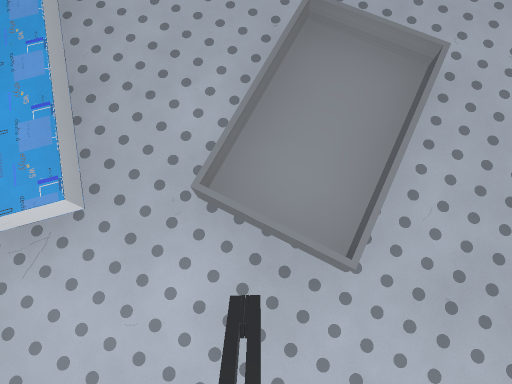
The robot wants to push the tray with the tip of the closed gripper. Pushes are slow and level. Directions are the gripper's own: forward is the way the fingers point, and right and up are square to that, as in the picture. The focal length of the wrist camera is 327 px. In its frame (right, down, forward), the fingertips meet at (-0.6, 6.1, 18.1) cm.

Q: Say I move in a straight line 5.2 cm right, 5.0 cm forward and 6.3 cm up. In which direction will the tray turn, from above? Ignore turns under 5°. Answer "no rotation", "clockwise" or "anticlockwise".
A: anticlockwise

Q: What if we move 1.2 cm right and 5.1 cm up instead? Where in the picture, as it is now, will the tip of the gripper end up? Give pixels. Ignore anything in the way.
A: (266, 217)
